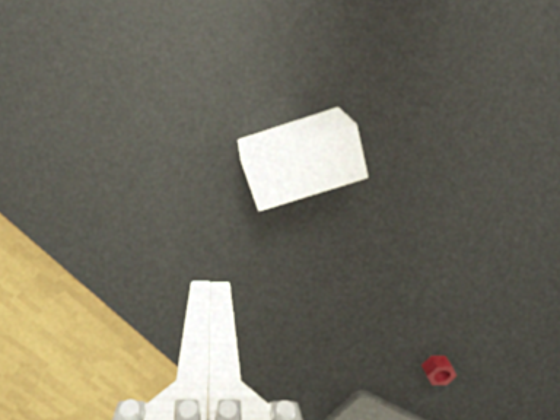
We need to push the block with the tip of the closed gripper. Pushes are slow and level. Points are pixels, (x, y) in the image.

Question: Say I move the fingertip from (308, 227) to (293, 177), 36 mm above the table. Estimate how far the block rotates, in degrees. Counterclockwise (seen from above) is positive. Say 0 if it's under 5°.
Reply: -24
